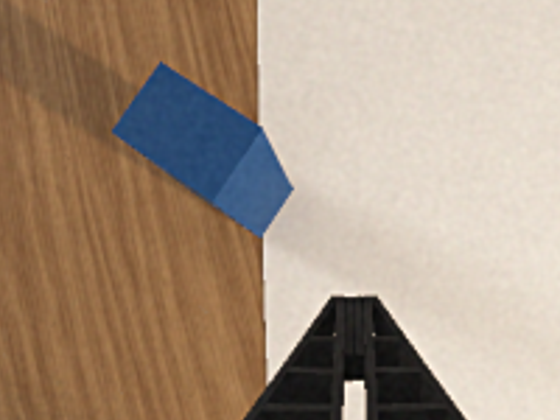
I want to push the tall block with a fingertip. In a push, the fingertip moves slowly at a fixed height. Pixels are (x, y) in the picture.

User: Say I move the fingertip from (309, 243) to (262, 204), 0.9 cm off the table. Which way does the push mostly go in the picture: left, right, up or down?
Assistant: left

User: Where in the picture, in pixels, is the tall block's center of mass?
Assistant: (219, 166)

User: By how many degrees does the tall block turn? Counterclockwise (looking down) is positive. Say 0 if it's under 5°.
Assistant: 0
